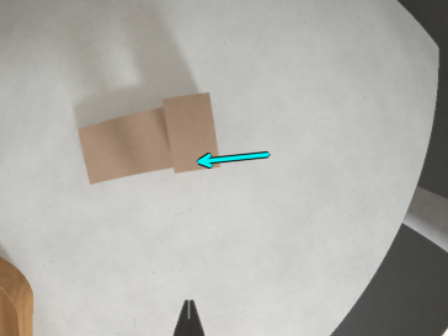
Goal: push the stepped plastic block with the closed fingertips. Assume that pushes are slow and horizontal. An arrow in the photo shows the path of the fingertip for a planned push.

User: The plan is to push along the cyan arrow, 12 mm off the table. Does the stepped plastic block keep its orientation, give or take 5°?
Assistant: No
